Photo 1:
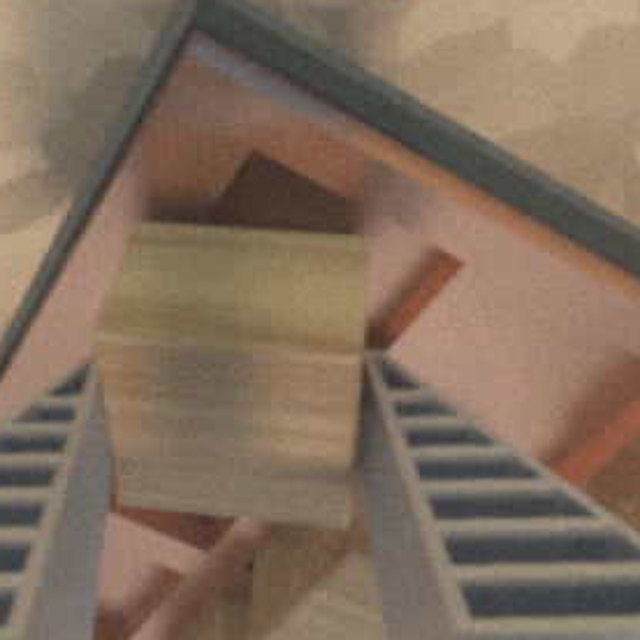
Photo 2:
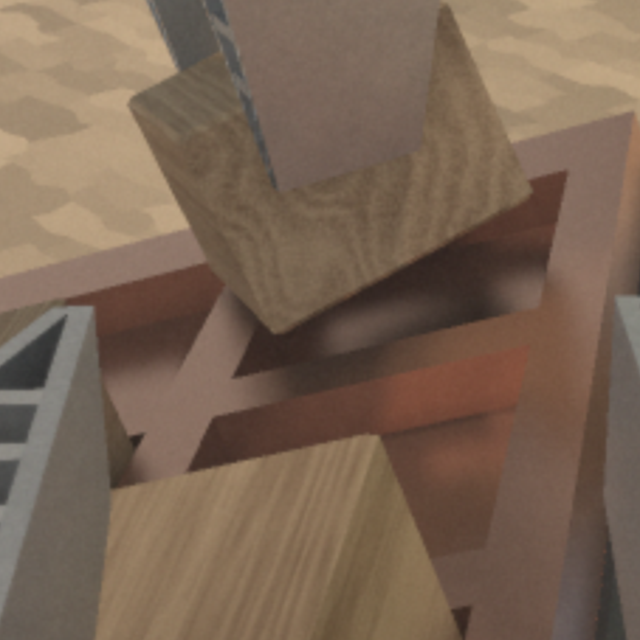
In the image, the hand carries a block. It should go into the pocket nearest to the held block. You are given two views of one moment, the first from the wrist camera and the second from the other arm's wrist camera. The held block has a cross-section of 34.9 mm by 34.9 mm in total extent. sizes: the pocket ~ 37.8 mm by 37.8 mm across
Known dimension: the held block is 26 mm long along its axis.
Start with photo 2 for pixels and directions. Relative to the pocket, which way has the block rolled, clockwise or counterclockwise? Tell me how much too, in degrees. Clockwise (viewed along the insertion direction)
counterclockwise, 30°
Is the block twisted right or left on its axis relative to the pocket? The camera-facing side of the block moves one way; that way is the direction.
right
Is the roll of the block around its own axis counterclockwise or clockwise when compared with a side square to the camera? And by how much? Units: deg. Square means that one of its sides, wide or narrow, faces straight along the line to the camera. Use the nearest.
counterclockwise, 10°
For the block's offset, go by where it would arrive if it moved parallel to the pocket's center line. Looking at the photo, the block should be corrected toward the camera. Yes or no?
Yes
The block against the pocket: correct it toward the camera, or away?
toward the camera
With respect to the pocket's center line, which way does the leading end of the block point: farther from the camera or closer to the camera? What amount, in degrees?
closer, 3°
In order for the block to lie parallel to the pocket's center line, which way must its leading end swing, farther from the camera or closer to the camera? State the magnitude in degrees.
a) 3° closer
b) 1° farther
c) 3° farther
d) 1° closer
c
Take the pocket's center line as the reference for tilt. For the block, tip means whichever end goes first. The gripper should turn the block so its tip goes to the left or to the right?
So the tip goes to the left.
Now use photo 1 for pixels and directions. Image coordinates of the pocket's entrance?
[296, 293]
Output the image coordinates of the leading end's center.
[252, 315]
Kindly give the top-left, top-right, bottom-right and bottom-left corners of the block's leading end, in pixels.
[140, 223], [365, 238], [353, 399], [157, 381]
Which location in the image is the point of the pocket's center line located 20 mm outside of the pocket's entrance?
[292, 377]
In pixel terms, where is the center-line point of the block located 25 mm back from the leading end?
[228, 434]
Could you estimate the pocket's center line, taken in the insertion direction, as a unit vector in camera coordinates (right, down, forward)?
[0.08, -0.60, 0.80]
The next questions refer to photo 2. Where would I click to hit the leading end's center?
[365, 238]
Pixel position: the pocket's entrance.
[407, 269]
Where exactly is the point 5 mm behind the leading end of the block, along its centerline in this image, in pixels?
[349, 203]
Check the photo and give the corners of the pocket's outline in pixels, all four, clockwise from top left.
[299, 238], [569, 169], [538, 307], [231, 379]
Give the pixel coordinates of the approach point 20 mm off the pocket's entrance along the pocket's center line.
[351, 125]
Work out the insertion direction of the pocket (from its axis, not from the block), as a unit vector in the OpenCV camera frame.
[0.34, 0.88, 0.34]
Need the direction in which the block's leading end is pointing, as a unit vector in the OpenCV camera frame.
[0.41, 0.87, 0.28]
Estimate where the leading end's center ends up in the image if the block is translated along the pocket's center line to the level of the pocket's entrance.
[375, 262]
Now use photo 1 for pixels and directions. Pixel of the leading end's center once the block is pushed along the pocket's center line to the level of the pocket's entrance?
[254, 302]
